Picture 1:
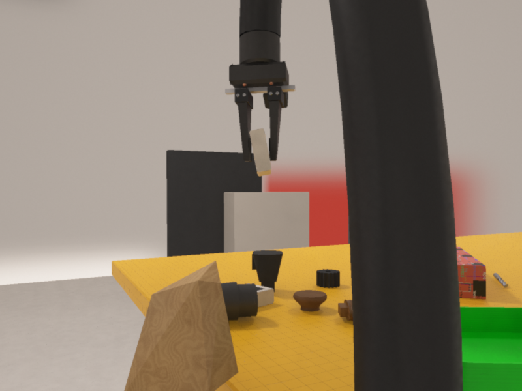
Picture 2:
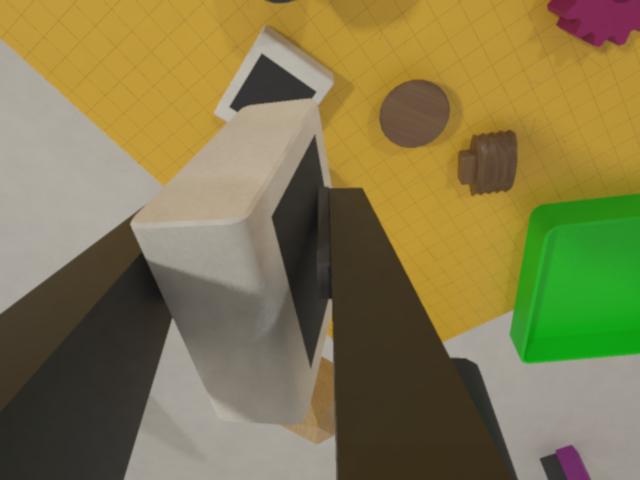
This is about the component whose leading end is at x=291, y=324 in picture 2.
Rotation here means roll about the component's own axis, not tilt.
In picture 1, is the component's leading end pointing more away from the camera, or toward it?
Toward

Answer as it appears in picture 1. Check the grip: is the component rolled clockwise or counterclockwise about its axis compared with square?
Counterclockwise
